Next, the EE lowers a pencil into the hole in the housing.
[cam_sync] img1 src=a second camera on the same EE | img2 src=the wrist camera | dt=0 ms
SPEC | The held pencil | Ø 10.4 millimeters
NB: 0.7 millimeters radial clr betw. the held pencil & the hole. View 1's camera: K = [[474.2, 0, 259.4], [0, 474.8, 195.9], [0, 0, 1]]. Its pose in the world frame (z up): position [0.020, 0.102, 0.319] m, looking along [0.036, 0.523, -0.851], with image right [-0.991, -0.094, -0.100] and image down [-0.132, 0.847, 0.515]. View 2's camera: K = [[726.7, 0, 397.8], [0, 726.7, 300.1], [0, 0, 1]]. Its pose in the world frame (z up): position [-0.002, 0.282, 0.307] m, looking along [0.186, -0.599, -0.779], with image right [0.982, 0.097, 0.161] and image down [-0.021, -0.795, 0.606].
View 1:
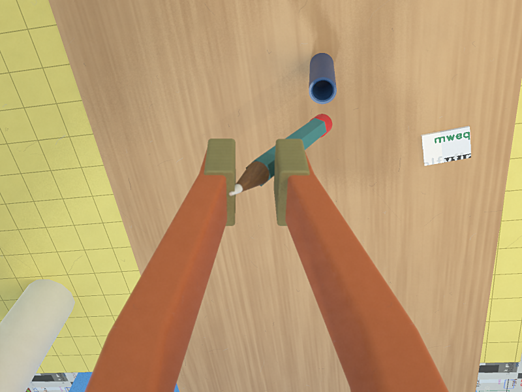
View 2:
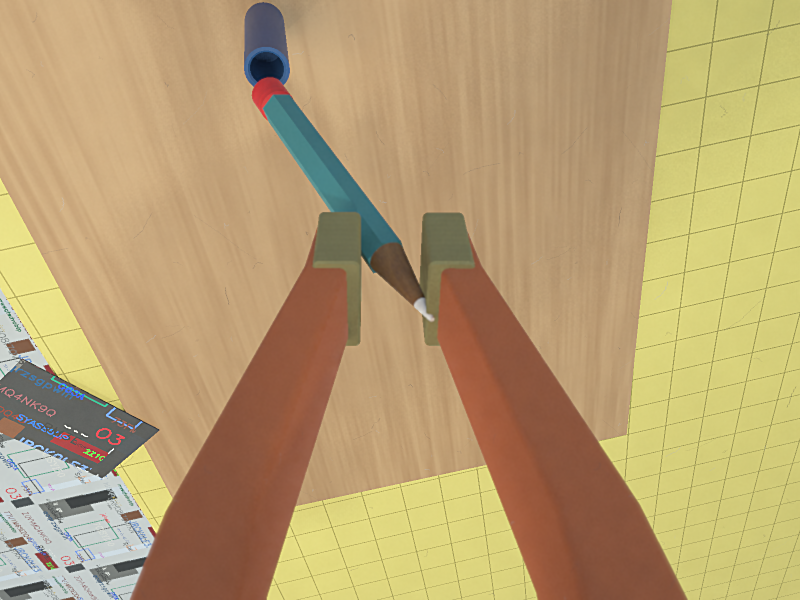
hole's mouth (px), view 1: (322, 90)
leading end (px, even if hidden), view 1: (323, 123)
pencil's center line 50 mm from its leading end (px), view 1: (289, 149)
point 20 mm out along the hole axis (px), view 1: (323, 103)
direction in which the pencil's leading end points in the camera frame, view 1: [0.40, -0.35, 0.85]
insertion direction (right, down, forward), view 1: [0.10, -0.52, 0.85]
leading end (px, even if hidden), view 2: (266, 91)
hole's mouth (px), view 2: (267, 69)
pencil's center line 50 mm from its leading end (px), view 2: (331, 181)
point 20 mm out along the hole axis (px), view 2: (268, 91)
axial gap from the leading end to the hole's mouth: 34.6 mm
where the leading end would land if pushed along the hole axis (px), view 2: (264, 53)
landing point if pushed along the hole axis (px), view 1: (322, 100)
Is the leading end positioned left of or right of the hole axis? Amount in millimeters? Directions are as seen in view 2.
left, 0.4 mm
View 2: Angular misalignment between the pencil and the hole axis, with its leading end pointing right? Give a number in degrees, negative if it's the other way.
-18
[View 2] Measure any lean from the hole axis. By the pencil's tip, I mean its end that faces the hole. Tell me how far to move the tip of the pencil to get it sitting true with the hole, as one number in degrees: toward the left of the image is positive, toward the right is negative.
-18°
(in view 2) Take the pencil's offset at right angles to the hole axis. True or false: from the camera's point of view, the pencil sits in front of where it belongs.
True
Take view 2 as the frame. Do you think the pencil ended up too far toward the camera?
Yes
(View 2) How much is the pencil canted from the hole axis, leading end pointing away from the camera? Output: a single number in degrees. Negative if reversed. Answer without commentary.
-7
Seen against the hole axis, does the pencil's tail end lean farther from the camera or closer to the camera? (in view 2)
farther
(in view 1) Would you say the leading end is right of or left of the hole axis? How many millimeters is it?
left, 0.5 mm
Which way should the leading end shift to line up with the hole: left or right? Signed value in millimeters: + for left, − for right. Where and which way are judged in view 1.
-0.5
